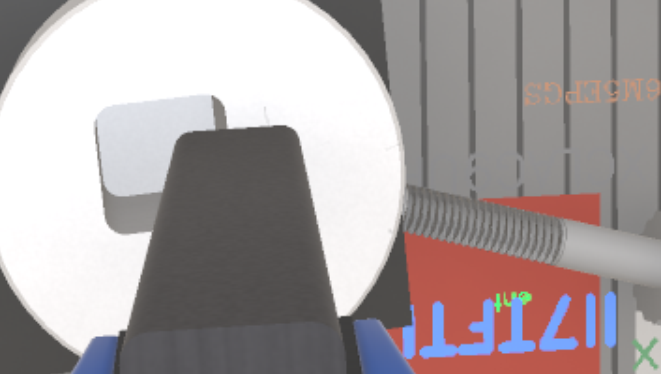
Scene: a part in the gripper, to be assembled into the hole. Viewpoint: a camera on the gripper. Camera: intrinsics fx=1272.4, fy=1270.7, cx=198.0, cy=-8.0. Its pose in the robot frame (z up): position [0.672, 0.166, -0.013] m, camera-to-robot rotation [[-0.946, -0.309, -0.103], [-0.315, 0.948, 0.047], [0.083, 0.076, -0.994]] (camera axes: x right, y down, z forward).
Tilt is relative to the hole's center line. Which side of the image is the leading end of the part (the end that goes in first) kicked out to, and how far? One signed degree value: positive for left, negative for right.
-7°

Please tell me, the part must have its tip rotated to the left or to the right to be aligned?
To the left.

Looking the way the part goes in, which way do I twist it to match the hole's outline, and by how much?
Counterclockwise, 2°

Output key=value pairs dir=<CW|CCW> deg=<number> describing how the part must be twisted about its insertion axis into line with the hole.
dir=CCW deg=2

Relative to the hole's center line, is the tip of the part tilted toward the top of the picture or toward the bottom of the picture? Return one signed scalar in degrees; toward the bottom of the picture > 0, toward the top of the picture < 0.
-1

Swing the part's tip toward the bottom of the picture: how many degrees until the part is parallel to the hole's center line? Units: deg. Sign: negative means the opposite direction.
+1

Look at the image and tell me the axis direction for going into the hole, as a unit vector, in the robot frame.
[0.00, 0.00, -1.00]

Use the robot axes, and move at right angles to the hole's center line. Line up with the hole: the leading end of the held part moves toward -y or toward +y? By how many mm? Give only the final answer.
0 mm

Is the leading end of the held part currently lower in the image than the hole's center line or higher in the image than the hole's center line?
Lower

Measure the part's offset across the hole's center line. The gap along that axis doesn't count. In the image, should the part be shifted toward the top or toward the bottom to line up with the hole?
Toward the top

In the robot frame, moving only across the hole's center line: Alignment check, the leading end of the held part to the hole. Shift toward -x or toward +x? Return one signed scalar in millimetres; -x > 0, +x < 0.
-12

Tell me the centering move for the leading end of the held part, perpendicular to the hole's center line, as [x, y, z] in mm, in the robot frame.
[12.2, -0.1, 0.0]

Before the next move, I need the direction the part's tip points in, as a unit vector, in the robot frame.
[-0.11, -0.05, -0.99]

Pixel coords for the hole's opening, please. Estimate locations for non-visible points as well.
[165, 164]

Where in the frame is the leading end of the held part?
[240, 190]

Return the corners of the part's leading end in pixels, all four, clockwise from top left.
[172, 132], [298, 123], [307, 247], [182, 255]

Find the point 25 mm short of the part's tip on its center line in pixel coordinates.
[239, 235]

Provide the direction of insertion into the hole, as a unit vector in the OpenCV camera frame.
[-0.08, -0.08, 0.99]

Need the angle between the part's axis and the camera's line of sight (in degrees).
14

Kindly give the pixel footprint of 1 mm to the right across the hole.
6.4

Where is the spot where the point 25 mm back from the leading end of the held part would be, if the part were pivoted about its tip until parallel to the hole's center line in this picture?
[261, 232]

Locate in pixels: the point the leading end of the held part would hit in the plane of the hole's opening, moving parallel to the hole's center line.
[239, 188]
